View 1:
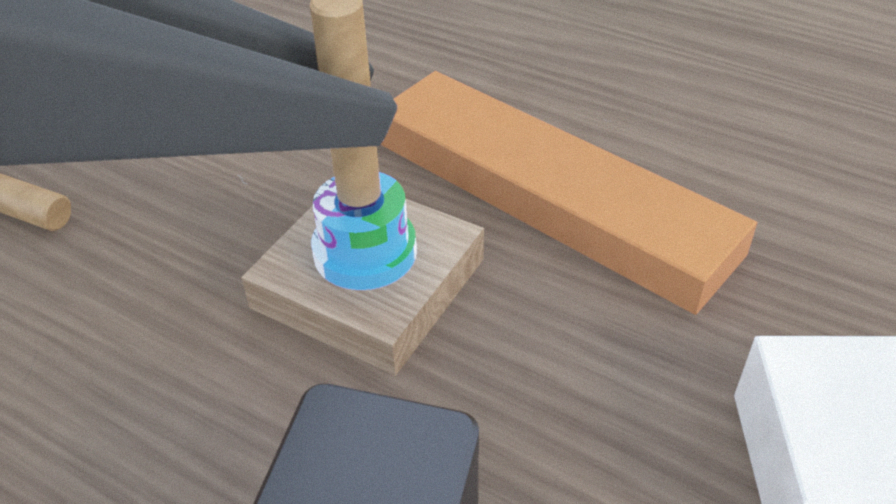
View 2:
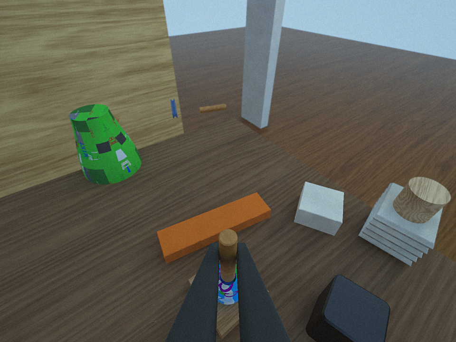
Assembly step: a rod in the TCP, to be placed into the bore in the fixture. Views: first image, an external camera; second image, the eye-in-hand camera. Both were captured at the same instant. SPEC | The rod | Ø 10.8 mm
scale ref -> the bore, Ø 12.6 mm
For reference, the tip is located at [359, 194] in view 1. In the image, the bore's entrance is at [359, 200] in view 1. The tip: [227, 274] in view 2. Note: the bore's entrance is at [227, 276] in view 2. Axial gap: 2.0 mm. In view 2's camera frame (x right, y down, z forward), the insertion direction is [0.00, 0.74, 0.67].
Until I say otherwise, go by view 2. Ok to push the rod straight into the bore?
Yes. It's lined up and straight, so push it straight in.
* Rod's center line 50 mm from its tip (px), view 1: [337, 11]
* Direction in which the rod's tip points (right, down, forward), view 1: [0.02, 0.71, 0.71]
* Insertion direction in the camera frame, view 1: [0.02, 0.70, 0.71]
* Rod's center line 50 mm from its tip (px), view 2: [227, 238]
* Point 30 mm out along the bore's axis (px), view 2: [228, 257]
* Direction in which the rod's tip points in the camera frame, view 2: [0.00, 0.74, 0.67]
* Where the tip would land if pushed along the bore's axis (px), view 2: [227, 275]
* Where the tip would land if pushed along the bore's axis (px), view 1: [359, 200]
